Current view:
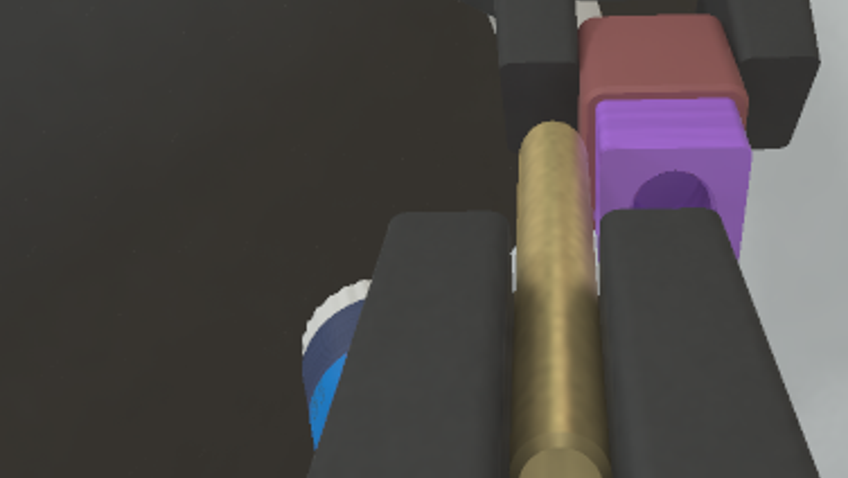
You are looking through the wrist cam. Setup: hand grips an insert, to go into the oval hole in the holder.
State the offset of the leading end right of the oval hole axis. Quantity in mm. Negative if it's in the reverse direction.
-11.4
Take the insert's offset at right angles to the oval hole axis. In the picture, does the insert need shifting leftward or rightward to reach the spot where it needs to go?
It needs shifting rightward.
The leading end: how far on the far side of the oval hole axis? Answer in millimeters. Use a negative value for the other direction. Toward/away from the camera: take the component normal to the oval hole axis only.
-9.7
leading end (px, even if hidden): (553, 157)
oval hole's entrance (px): (672, 217)
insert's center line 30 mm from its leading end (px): (559, 441)
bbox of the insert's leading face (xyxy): [525, 122, 580, 191]
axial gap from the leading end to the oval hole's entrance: 0.2 mm
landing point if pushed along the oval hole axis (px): (553, 156)
